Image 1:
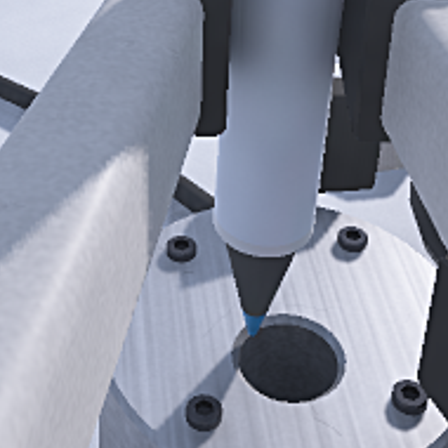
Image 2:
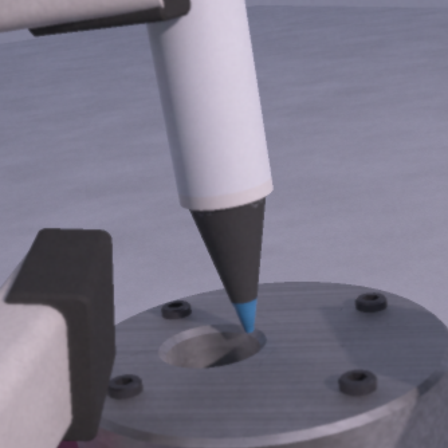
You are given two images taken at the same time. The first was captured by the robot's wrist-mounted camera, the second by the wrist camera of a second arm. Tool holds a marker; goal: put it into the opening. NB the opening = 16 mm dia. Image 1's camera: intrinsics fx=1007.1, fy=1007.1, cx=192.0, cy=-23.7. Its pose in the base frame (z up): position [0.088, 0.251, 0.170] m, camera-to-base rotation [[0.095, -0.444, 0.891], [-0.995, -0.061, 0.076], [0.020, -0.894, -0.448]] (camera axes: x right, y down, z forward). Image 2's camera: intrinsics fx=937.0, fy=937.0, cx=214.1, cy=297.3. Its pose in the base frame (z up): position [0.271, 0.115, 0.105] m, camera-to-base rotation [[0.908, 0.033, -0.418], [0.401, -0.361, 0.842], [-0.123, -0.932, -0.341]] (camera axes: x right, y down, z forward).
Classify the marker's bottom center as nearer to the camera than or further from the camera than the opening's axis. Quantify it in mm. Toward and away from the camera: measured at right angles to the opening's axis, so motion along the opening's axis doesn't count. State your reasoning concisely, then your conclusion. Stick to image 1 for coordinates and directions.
Image 1: bottom at (252, 331), opening at (288, 356)
Image 2: bottom at (249, 331), opening at (212, 344)
Let g be the gap along the axis, d the offset away from image 1's camera, and s the offset to the right in image 1
s ≈ -6.1 mm
In image 1 it looks 3.0 mm out along the axis: 0.68 g + 0.73 d + 0.02 s = 3.0
In image 2 it looks 1.5 mm out along the axis: 0.92 g - 0.19 d - 0.34 s = 1.5
Solving: g = 0.2 mm, d = 4.1 mm
So: 4.1 mm further

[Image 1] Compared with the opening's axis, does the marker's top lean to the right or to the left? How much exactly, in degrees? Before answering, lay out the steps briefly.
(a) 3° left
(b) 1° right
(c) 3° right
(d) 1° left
Bottom at (252, 331)
50 mm back along its center line: (277, 80)
If it were straight, that would be at (268, 72)
The difference has a component of 9.4 px to the right
At about 7.12 px/mm, that's 9.4 / 7.12 = 1.3 mm
Its top leans asin(1.3 / 50) = 1° that way, so its bottom points to the left
So: b
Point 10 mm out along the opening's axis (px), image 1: (292, 309)
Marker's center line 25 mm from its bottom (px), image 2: (225, 190)
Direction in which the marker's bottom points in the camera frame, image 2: [0.17, 0.92, 0.35]
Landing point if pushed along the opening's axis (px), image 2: (249, 332)
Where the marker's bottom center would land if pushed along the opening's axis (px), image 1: (252, 332)

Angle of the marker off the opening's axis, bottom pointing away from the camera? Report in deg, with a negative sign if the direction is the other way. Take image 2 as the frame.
0
